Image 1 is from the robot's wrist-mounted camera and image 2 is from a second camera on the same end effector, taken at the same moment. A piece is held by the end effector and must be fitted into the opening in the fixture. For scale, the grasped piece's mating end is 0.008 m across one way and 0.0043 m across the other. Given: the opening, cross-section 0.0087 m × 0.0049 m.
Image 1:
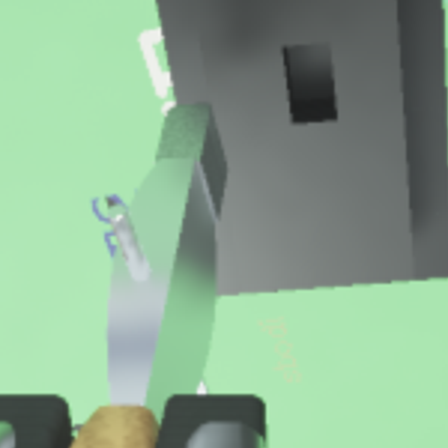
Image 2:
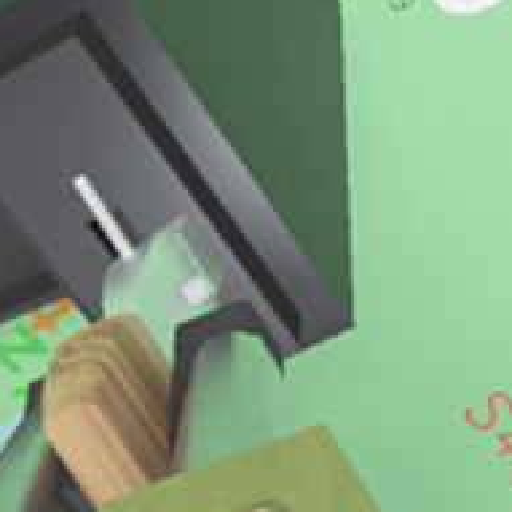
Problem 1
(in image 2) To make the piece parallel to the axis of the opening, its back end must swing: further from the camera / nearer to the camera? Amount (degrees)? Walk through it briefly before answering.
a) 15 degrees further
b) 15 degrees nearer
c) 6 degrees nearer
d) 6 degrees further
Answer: If it were straight, the piece would be seen about 33° from end-on
It's seen about 18° from end-on
Its back end leans 33 - 18 = 15° nearer to the camera, so its tip points further from the camera
=> a
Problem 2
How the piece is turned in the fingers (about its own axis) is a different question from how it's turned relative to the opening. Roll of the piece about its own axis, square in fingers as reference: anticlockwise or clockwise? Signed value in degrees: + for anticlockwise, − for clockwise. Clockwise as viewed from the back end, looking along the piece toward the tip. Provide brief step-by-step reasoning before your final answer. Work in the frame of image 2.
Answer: Across its tip, its midline runs from [176, 225] to [206, 271]
Square in the fingers, that would run from [179, 223] to [203, 272]
So it's rolled about 7° anticlockwise
=> 7
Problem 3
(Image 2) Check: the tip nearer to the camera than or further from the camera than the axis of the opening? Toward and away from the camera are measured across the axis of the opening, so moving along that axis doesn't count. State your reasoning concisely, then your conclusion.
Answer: Image 2: tip at [191, 248], opening at [122, 241]
Image 1: tip at [200, 129], opening at [310, 84]
Let g be the gap along the axis, d the offset away from image 2's camera, and s the offset to the right in image 2
s ≈ 8.3 mm
In image 2 it looks -0.8 mm out along the axis: 0.54 g + 0.84 d - 0.04 s = -0.8
In image 1 it looks 4.8 mm out along the axis: 0.41 g - 0.77 d - 0.5 s = 4.8
Solving: g = 9.4 mm, d = -6.6 mm
=> Nearer
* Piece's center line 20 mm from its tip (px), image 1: [168, 282]
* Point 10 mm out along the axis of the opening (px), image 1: [308, 127]
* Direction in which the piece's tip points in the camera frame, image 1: [0.07, -0.80, 0.59]
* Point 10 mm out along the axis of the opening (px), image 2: [112, 286]
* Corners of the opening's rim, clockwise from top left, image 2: [85, 223], [118, 206], [158, 258], [125, 274]
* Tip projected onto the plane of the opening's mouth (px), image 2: [197, 206]
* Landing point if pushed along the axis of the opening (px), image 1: [208, 89]
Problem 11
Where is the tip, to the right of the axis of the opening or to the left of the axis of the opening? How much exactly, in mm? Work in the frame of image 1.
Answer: 10.4 mm left
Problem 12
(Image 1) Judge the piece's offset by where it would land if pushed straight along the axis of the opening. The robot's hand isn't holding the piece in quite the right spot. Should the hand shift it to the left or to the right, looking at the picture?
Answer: It should shift it to the right.
